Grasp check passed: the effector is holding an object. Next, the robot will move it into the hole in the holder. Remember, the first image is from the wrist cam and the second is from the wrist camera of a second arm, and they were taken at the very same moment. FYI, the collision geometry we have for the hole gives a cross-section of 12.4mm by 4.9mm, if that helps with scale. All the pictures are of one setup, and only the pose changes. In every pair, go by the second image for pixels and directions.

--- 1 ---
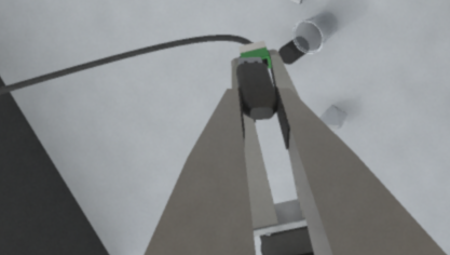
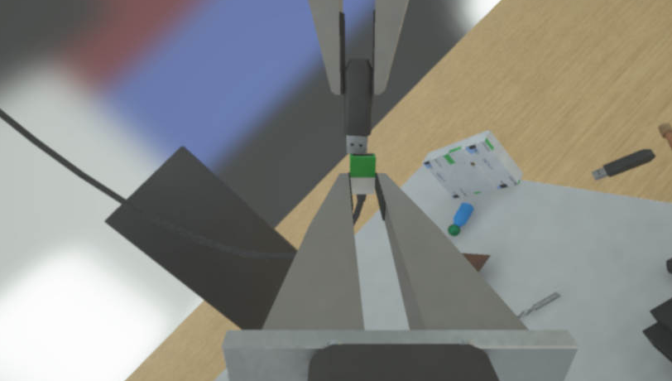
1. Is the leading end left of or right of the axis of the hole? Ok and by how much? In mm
4 mm left

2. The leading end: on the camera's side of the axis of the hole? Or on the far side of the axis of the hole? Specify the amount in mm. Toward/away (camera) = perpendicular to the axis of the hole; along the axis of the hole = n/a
3 mm to the far side

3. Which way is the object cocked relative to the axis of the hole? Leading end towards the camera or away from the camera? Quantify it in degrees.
4 degrees away

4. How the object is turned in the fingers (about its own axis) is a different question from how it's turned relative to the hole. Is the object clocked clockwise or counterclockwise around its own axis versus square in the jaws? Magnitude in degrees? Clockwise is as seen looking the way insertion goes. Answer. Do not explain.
0 degrees
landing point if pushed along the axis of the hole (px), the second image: (356, 153)

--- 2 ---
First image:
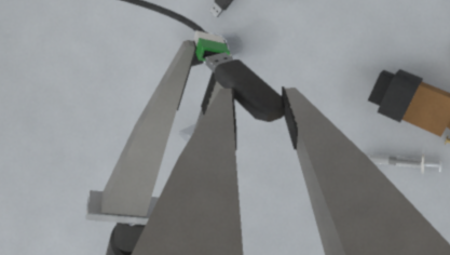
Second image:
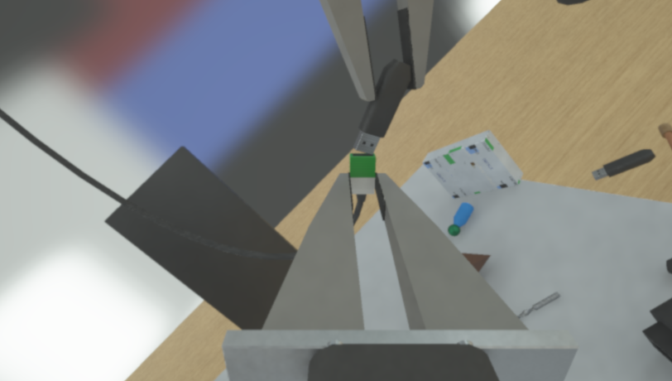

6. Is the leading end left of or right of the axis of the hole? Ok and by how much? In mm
0 mm

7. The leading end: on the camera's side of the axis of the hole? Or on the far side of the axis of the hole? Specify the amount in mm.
0 mm

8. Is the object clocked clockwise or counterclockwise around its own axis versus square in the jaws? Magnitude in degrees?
4 degrees clockwise
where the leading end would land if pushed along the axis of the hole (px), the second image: (362, 154)
